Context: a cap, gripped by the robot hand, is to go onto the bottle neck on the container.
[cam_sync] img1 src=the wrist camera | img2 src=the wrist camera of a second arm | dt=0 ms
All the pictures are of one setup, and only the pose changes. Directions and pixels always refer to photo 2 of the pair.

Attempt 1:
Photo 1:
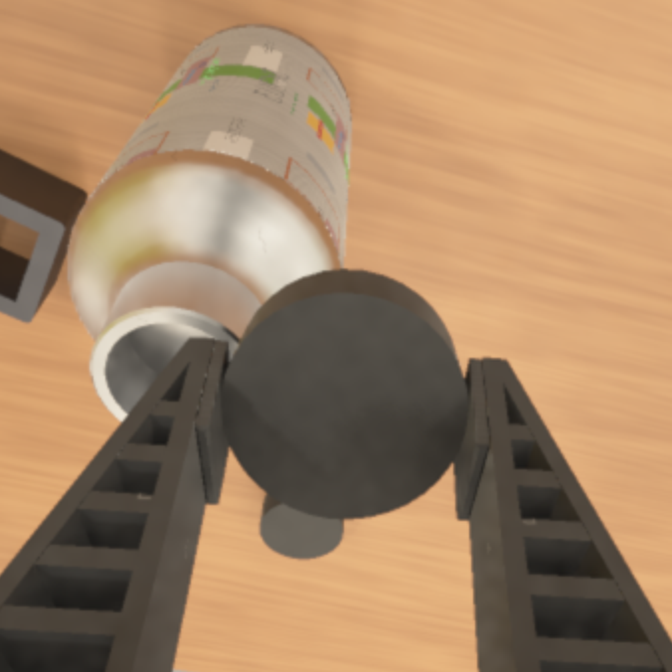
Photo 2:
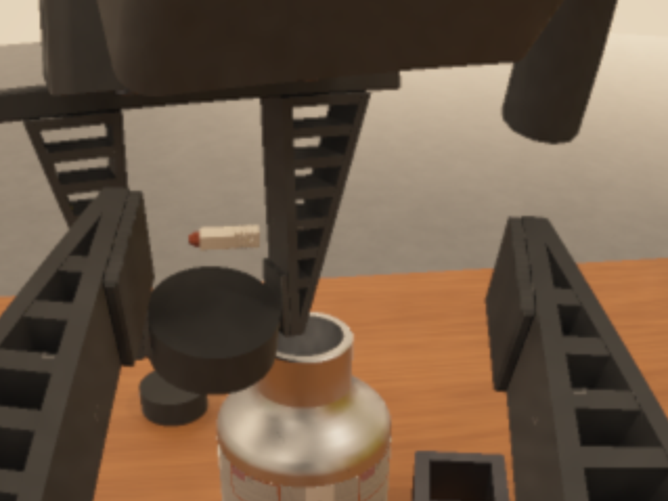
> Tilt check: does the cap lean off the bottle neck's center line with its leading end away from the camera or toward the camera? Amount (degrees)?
Away, 14 deg
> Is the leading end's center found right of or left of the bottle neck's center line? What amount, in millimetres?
Left, 21.7 mm
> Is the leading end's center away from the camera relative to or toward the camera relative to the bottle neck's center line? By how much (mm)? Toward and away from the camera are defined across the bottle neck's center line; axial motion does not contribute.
Toward, 12.0 mm
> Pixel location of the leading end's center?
(211, 347)
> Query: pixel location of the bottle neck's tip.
(303, 334)
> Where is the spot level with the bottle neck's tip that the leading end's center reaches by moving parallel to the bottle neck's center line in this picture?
(212, 364)
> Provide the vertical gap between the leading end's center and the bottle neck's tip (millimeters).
4.5 mm

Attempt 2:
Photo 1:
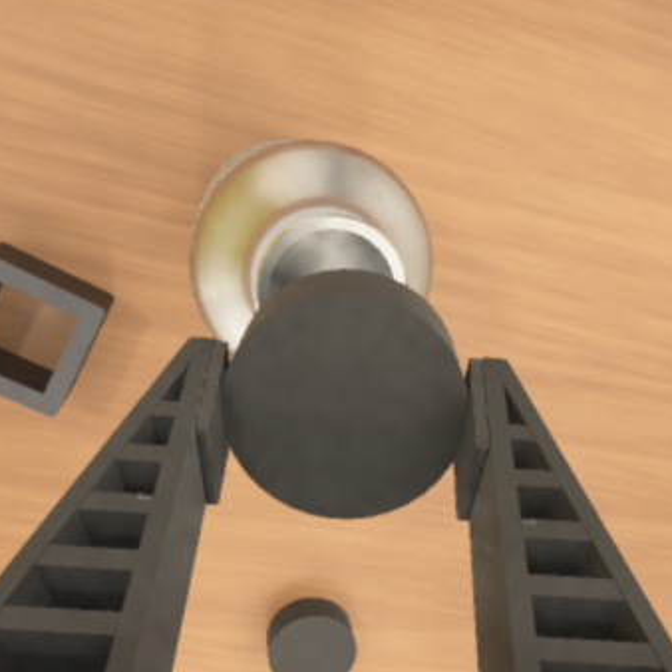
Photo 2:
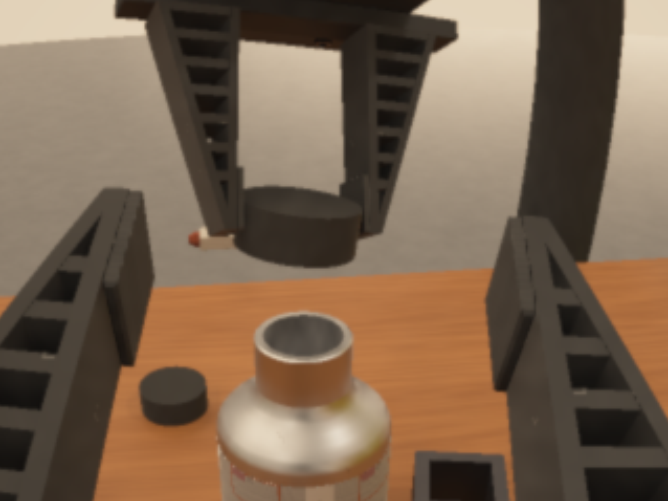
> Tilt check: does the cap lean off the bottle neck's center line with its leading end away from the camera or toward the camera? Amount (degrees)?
Toward, 8 deg
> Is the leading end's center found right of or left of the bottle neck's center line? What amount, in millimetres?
Left, 2.1 mm
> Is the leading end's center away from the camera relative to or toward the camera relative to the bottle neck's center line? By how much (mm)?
Away, 7.4 mm
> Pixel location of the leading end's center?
(294, 248)
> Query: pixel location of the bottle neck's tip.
(303, 334)
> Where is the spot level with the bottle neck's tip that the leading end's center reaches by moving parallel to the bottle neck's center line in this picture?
(294, 319)
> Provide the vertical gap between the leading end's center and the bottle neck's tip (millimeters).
19.7 mm

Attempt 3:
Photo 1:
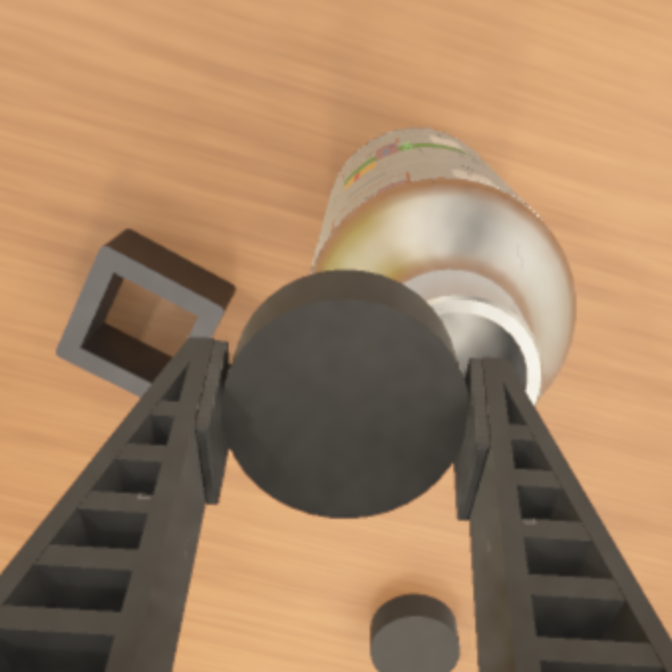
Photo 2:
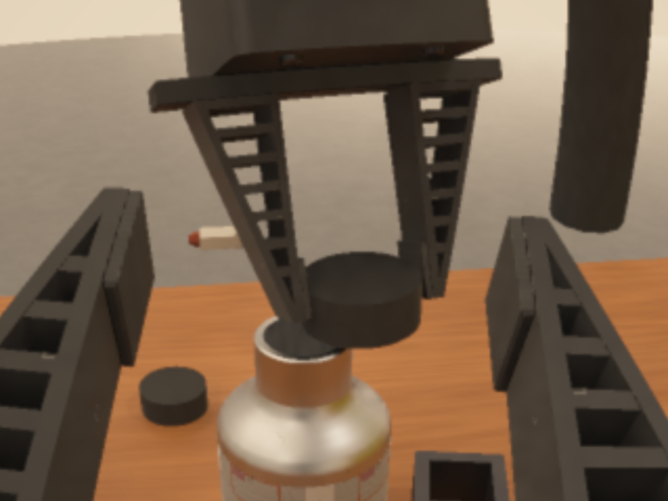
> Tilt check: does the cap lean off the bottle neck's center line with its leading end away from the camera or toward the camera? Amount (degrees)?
Toward, 1 deg
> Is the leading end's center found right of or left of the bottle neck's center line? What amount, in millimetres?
Right, 14.2 mm
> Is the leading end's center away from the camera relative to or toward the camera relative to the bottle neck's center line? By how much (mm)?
Away, 5.0 mm
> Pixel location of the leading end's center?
(361, 319)
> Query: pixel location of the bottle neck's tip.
(303, 334)
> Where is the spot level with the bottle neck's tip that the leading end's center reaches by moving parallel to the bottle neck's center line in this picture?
(361, 325)
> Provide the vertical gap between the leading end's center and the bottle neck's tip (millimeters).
1.7 mm

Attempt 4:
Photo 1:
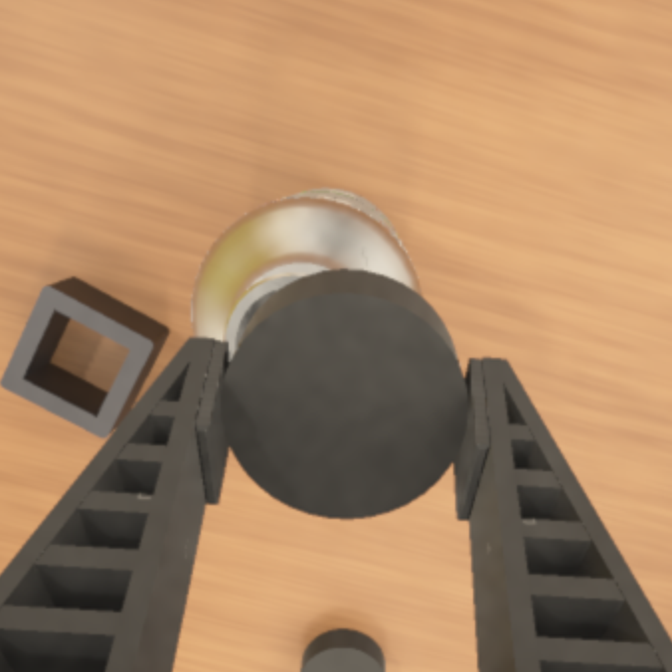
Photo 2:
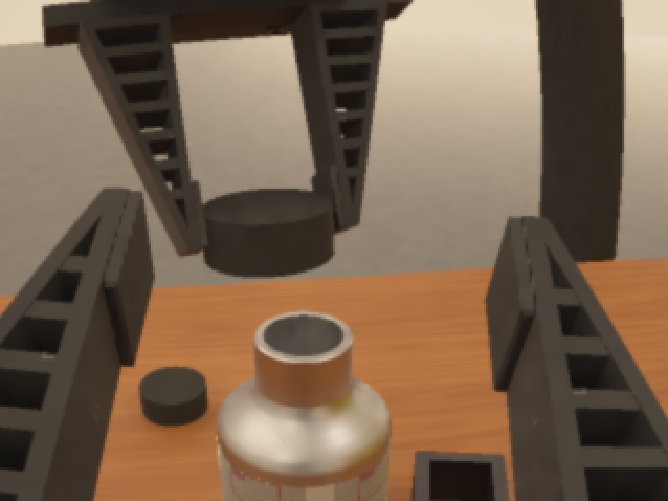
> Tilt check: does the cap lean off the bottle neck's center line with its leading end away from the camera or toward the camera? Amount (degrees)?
Toward, 6 deg
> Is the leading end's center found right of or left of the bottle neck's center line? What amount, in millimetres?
Left, 7.8 mm
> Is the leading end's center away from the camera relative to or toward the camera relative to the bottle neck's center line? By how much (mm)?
Toward, 4.1 mm
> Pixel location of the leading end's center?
(269, 255)
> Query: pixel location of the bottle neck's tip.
(303, 334)
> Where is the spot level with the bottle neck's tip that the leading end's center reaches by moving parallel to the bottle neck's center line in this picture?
(271, 344)
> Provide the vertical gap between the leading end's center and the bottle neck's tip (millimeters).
23.5 mm
